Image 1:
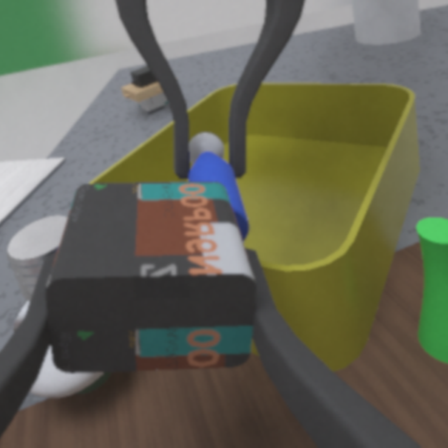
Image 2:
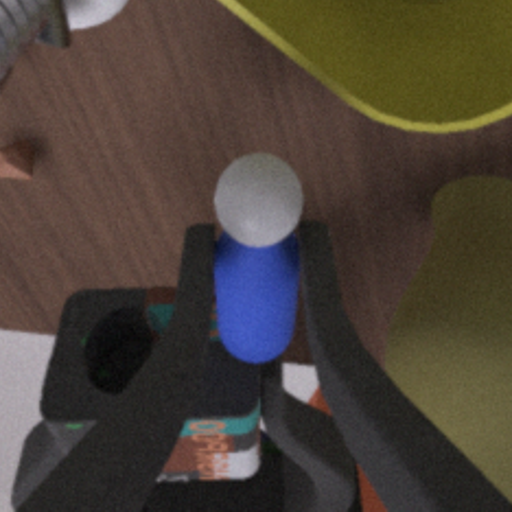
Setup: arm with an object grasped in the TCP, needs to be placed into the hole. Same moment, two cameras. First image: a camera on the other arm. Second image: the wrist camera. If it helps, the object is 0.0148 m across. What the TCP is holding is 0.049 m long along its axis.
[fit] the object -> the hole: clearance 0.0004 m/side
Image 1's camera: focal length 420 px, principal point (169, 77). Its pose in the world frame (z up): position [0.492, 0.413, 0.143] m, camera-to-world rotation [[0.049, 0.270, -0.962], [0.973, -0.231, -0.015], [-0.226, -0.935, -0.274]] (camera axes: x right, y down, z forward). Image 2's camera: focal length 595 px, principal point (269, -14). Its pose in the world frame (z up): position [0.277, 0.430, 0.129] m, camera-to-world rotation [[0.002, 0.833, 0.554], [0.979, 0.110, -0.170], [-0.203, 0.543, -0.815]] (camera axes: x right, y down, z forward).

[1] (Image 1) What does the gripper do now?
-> Tilt the object's back end 2° farther from the camera, pivoting on its leading end. Move the object 24.4 mm left and 6.1 mm closer to the camera. Then push it straight in.
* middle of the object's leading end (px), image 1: (222, 230)
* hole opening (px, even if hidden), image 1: (129, 221)
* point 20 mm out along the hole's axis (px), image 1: (132, 180)
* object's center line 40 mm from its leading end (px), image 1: (206, 154)
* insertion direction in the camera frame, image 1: [0.04, 0.30, -0.95]
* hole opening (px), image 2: (124, 347)
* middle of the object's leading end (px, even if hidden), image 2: (256, 321)
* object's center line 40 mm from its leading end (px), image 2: (258, 205)
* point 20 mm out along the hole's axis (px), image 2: (108, 293)
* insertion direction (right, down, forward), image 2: [0.00, 0.81, 0.58]
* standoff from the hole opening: 0.5 mm
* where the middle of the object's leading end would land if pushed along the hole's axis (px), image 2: (256, 322)
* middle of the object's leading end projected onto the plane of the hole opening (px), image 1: (222, 231)
